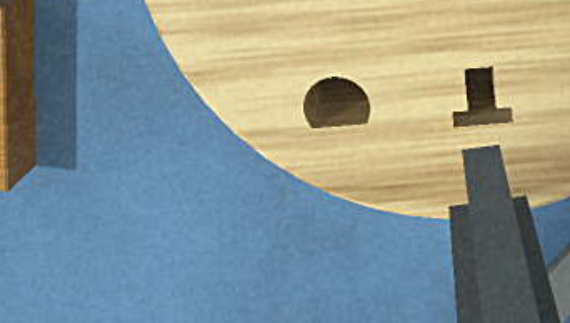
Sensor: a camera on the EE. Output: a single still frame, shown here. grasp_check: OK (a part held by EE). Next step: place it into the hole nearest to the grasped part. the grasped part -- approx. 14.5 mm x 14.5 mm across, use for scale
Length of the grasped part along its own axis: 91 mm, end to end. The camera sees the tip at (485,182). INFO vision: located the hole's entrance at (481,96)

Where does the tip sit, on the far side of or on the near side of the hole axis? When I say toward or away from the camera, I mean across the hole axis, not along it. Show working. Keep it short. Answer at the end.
Tip at (485,182), hole at (481,96)
Gap along the axis ≈ 62.3 mm
Pushed straight in, it lands at (475,81)
Its miss has a component of 15.9 px to the near side
Scale that way ≈ 3.93 px/mm
Offset = 15.9 / 3.93 = 4.0 mm
Answer: Near side

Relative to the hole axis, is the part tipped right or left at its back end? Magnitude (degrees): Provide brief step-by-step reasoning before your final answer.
Tip at (485,182)
30 mm back along its center line: (497,255)
If it were straight, that would be at (492,259)
The difference has a component of 5.7 px right
At about 6.49 px/mm, that's 5.7 / 6.49 = 0.9 mm
Its back end leans asin(0.9 / 30) = 2° that way, so its tip points left
Answer: Right, 2°

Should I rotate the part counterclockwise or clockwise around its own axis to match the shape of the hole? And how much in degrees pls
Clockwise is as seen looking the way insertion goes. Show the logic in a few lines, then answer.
Across its tip, its midline runs from (448,187) to (521,177)
Matched to the hole, that would run from (448,186) to (521,179)
So it's rolled about 2° counterclockwise
Answer: Clockwise, 2°

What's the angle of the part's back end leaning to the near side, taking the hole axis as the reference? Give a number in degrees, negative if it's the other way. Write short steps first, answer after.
Tip at (485,182)
30 mm back along its center line: (497,255)
If it were straight, that would be at (492,259)
The difference has a component of 3.1 px to the near side
At about 5.74 px/mm, that's 3.1 / 5.74 = 0.5 mm
Its back end leans asin(0.5 / 30) = 1° that way, so its tip points to the far side
Answer: 1
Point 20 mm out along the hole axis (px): (483,124)
